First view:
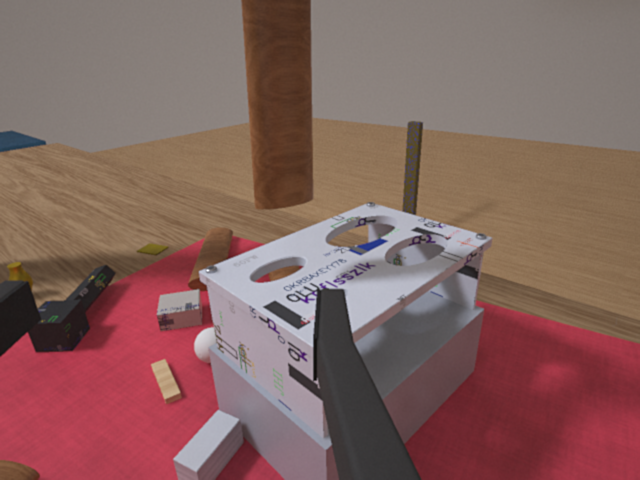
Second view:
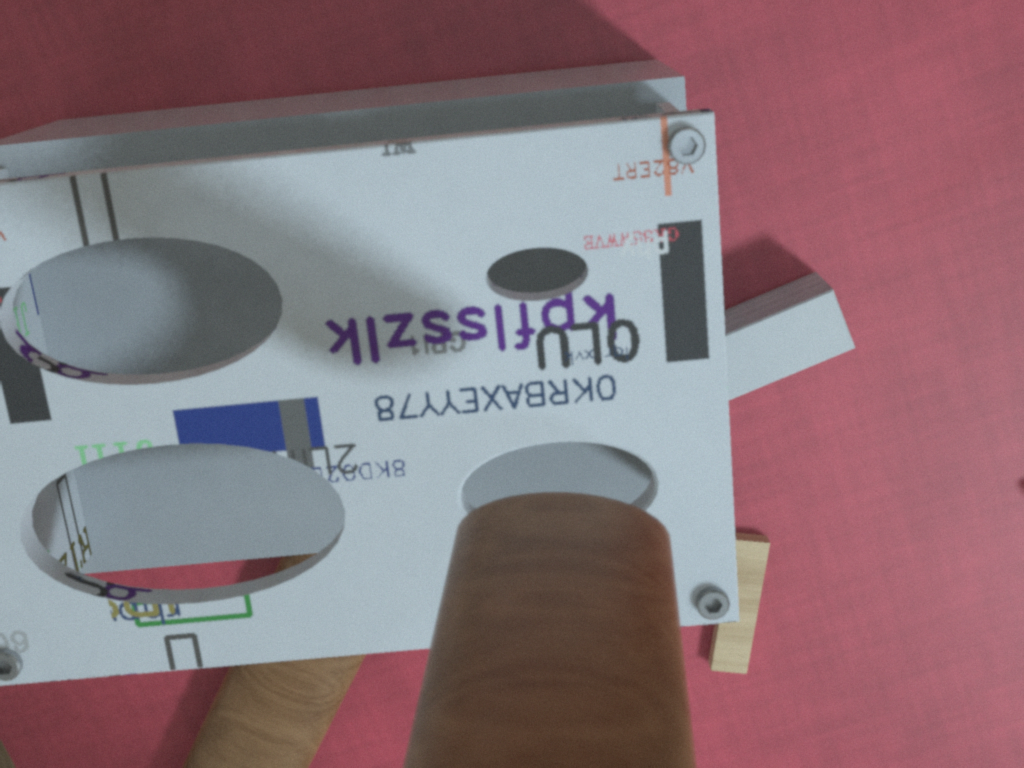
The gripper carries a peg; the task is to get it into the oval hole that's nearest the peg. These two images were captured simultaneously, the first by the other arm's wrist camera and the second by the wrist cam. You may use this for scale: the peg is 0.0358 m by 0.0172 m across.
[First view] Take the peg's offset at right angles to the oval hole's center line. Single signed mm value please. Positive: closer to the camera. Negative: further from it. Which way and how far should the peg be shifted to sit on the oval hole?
-8

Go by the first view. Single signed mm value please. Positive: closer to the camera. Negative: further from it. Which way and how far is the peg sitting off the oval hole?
8

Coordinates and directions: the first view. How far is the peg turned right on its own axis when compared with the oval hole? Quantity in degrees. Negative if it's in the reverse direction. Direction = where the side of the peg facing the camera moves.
-6

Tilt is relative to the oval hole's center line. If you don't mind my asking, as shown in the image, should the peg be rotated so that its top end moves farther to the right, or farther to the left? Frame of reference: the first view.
Its top end should move 2° farther to the left.

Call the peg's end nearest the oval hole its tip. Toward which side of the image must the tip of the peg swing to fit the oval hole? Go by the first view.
Right

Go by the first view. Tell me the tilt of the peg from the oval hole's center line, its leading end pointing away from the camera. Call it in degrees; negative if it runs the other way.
-4

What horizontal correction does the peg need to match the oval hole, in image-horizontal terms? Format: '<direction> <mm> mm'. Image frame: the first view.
left 6 mm
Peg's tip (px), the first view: (285, 202)
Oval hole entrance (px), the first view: (279, 268)
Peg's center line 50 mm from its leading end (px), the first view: (281, 104)
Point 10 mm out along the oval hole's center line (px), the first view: (278, 253)
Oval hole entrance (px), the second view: (557, 491)
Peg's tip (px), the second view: (562, 538)
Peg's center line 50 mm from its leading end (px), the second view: (553, 716)
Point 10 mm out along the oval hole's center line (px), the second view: (559, 511)
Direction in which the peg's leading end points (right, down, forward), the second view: [0.06, -0.35, 0.94]
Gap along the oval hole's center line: 44 mm
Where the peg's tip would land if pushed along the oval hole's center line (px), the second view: (555, 445)
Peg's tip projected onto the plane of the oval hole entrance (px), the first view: (289, 274)
